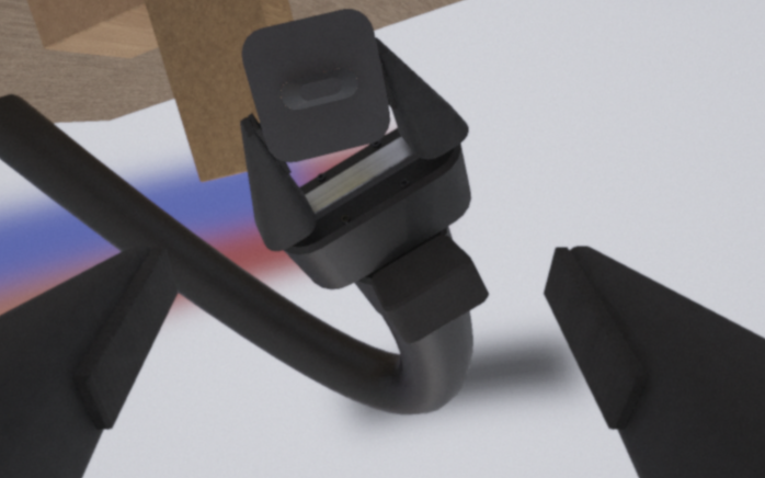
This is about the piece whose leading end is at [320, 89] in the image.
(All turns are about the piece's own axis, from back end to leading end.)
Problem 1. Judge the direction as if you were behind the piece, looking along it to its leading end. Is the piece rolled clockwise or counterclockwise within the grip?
Counterclockwise
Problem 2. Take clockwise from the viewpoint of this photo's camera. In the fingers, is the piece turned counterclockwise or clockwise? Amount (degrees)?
Clockwise, 17°
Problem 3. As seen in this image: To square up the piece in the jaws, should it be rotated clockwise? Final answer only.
No
